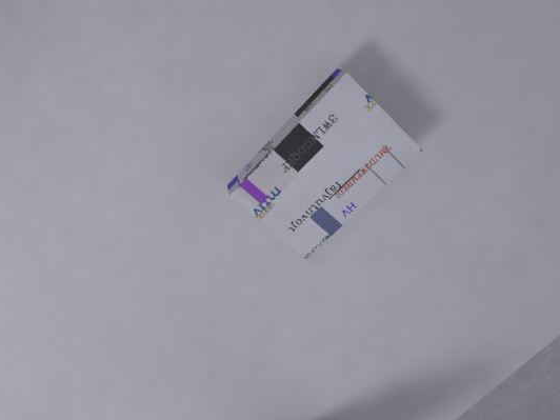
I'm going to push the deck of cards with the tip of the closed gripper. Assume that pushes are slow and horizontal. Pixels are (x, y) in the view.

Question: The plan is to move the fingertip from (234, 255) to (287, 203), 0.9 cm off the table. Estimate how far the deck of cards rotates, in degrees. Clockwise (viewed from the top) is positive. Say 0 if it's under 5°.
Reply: 0
